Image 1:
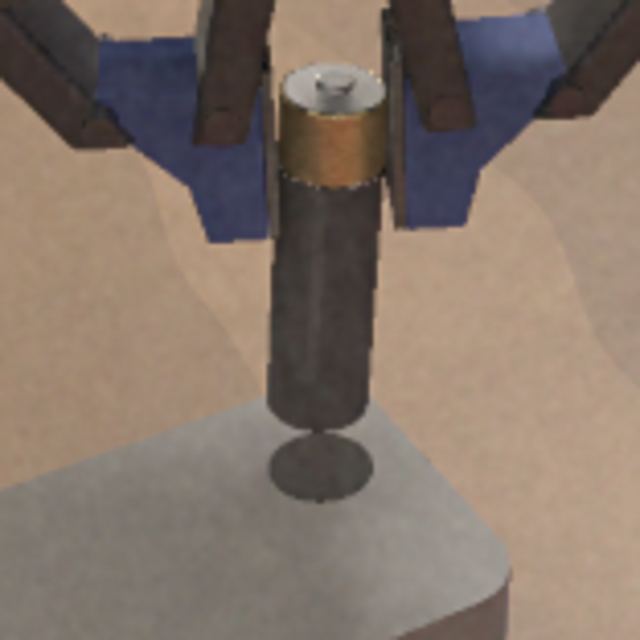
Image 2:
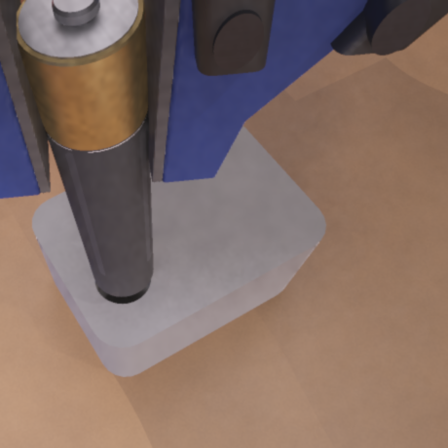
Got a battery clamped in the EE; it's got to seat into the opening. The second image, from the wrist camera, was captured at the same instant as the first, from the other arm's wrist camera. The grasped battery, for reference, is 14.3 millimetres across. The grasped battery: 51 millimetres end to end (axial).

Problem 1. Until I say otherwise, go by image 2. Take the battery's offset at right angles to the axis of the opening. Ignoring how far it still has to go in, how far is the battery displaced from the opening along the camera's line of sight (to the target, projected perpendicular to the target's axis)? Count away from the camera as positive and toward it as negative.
-3.2 mm
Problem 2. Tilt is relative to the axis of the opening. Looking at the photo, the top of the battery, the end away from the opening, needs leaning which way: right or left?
right
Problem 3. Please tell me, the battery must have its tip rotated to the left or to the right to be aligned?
To the left.
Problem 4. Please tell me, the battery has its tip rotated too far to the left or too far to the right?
Too far to the right.
